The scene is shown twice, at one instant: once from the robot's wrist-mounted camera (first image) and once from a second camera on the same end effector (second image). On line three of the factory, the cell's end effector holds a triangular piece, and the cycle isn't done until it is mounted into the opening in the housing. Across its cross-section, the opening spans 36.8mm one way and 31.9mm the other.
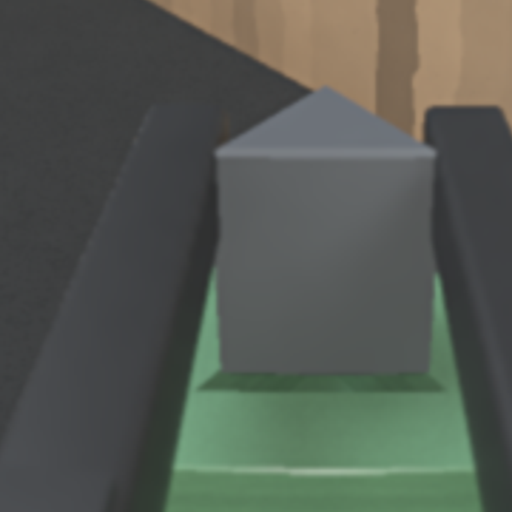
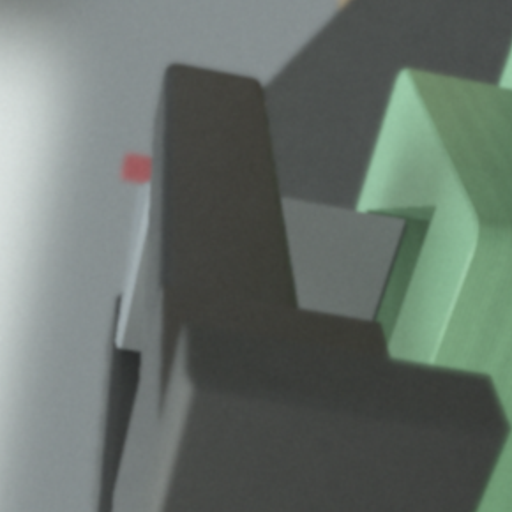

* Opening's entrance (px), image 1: [322, 350]
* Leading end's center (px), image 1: [325, 344]
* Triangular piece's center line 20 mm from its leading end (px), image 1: [325, 229]
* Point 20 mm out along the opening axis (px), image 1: [322, 239]
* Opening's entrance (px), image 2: [386, 276]
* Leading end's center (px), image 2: [372, 278]
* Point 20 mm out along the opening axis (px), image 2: [258, 253]
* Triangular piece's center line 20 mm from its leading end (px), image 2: [242, 255]
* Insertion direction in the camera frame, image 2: [0.98, 0.18, 0.09]
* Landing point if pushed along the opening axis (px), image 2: [389, 281]
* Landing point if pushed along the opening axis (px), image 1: [324, 358]
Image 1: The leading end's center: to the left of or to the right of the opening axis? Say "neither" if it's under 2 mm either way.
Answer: neither
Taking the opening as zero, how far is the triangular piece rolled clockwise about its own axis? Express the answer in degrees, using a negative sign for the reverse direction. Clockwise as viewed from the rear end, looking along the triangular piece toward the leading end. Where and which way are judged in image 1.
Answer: 0
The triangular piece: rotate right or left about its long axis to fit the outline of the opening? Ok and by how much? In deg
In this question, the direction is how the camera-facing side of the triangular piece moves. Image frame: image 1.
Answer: 0°
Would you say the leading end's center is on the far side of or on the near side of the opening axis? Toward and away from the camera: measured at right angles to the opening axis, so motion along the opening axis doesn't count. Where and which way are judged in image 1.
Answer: Near side
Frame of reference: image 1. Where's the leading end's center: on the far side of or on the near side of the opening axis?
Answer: Near side
